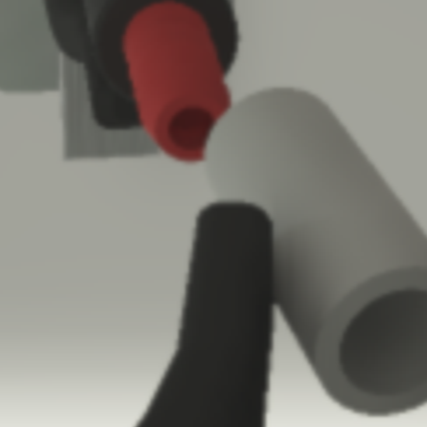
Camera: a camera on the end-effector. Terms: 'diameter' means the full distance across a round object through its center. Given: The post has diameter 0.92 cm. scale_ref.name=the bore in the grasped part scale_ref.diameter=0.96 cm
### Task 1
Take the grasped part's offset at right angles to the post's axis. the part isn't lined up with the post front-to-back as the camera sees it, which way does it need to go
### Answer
forward, toward the camera

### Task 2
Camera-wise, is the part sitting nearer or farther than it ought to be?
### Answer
farther

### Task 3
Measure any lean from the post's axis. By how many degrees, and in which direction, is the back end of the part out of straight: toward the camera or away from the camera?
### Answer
3°, away from the camera

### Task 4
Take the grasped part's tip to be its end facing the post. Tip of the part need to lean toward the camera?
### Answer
No

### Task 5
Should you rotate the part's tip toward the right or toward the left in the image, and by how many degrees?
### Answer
Toward the right, 6°

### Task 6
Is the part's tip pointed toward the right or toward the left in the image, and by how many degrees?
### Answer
Toward the left, 6°
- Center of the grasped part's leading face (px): (273, 152)
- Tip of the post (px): (192, 128)
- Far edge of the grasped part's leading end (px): (291, 210)
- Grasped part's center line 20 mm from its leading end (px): (340, 255)
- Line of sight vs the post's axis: 26°
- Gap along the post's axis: 0.0056 m
